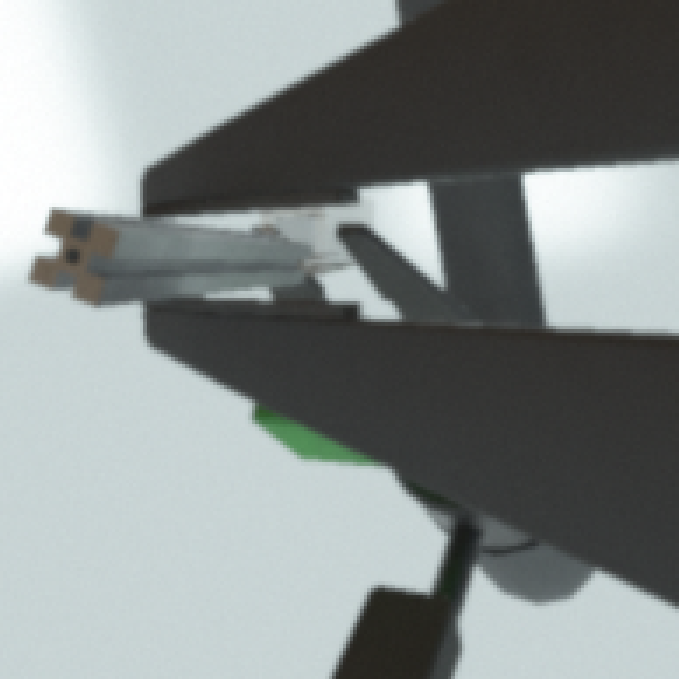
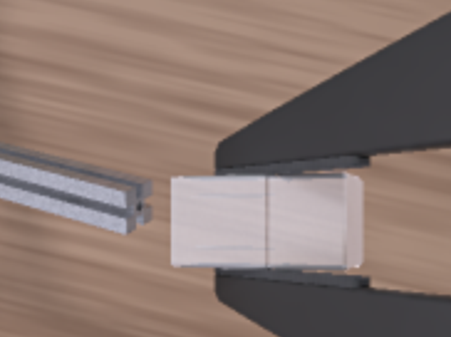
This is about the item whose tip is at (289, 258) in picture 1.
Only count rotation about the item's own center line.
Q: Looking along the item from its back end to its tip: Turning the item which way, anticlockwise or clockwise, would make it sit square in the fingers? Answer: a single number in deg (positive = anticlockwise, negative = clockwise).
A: 20

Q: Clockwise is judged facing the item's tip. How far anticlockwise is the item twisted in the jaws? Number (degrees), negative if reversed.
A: 20

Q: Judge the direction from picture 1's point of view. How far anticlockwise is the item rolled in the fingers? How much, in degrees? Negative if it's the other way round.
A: -20

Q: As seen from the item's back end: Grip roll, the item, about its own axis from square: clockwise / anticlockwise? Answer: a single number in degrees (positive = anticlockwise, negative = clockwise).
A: -20
